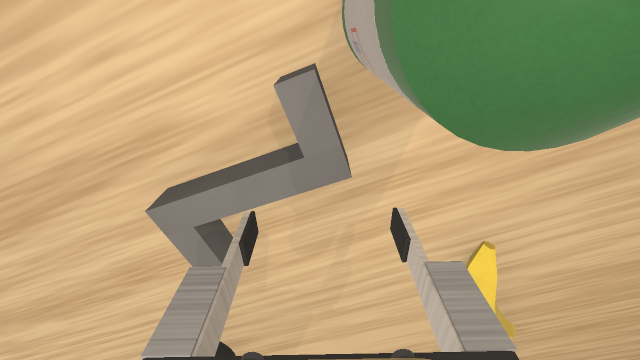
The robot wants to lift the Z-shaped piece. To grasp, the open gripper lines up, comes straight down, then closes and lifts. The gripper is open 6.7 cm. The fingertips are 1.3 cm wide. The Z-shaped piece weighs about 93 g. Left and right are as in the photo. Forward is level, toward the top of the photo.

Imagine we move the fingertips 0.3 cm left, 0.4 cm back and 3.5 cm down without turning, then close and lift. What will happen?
A finger hits the Z-shaped piece on the way in.

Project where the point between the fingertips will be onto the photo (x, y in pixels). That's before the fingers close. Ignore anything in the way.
[317, 189]

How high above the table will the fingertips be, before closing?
1.2 cm
